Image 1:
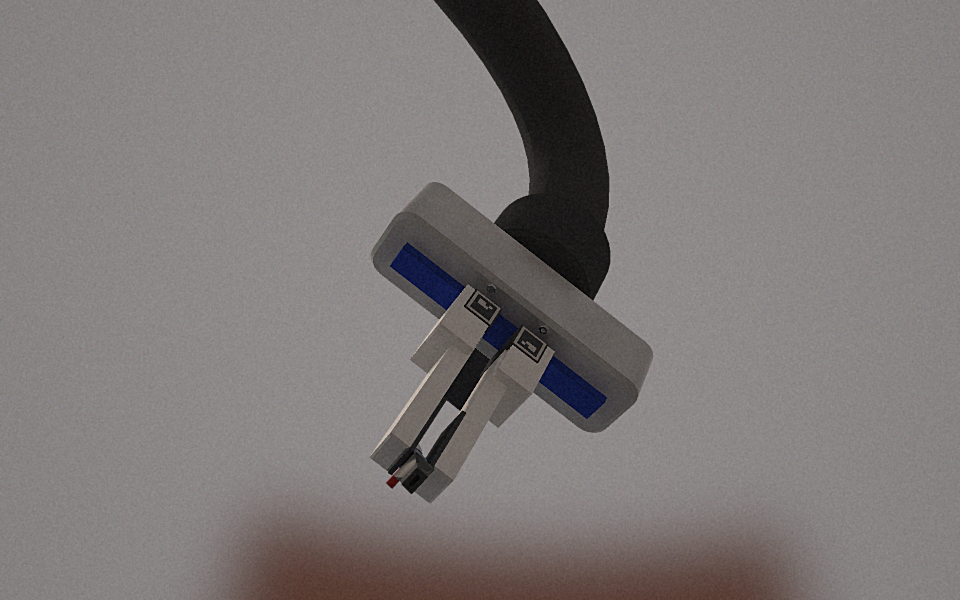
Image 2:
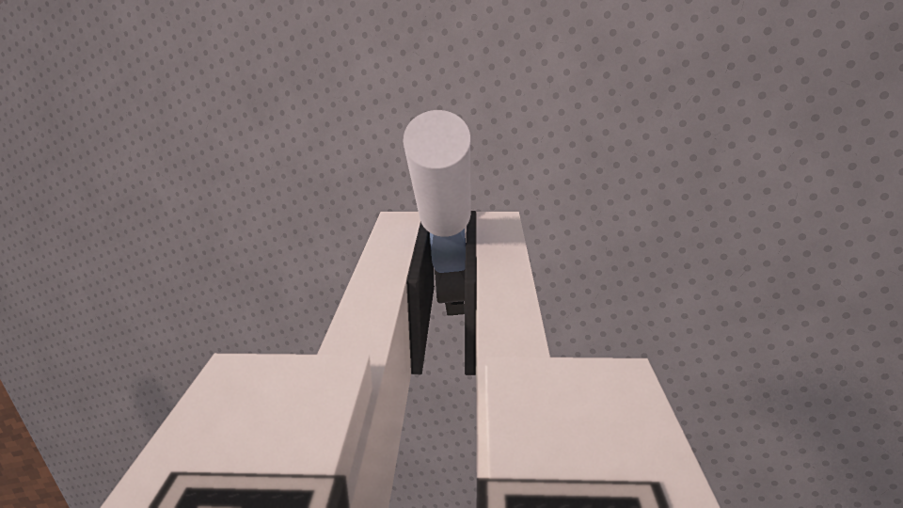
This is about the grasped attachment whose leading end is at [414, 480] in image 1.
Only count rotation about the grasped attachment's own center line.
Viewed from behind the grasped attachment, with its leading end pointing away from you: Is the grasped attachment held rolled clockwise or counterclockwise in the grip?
Counterclockwise

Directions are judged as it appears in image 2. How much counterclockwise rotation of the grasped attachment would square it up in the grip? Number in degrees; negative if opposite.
-6

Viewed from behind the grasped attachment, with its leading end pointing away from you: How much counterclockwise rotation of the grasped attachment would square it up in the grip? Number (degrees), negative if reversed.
-6

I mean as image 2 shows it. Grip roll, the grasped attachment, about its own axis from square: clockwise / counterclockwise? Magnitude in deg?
Counterclockwise, 6°
